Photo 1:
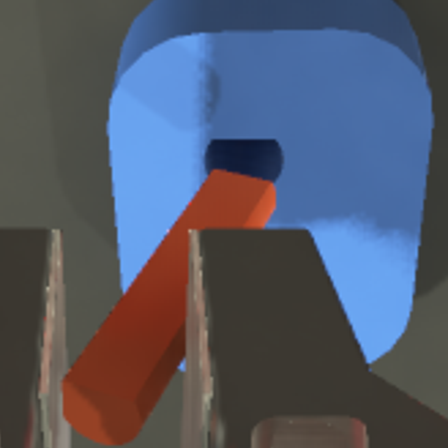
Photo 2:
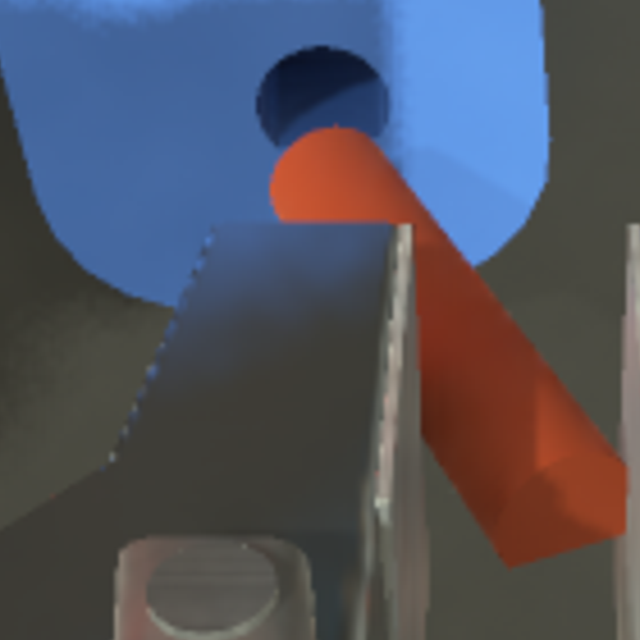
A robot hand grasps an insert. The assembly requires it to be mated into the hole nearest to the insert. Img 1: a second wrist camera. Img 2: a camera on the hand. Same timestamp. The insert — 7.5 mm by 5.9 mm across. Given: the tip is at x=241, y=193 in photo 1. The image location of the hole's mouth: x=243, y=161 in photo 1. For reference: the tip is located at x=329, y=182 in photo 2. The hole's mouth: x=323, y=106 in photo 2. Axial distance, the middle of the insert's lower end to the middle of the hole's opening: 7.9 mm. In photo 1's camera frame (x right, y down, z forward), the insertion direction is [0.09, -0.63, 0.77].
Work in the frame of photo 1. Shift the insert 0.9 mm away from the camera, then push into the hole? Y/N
No. Swing the insert's rear end 19° right, pivoting on its tip. Twist it 4° counterclockwise, as seen from its rear end. Then make that move, and guide it straight in.
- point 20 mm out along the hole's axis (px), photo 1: x=241, y=269
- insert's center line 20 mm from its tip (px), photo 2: x=451, y=355
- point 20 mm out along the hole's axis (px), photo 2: x=326, y=281
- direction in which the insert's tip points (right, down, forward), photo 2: [-0.40, -0.55, 0.73]
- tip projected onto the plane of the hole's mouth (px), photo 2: x=327, y=118
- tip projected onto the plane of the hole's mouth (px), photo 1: x=242, y=153
